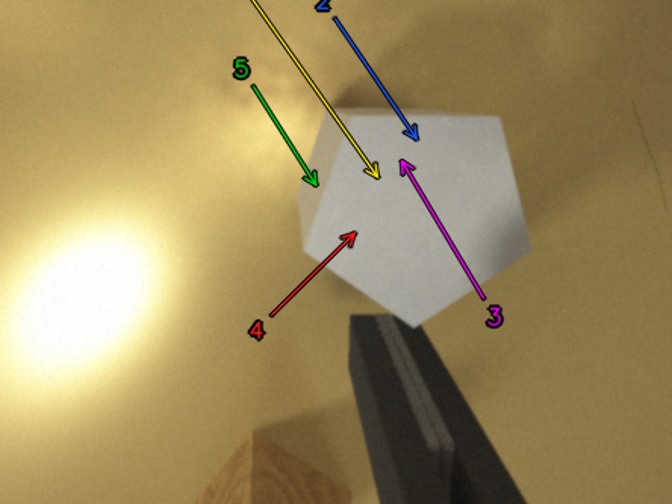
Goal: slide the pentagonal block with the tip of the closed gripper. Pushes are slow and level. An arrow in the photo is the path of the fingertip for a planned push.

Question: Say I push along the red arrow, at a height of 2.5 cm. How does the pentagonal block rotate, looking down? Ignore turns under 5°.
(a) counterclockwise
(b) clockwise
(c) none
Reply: c
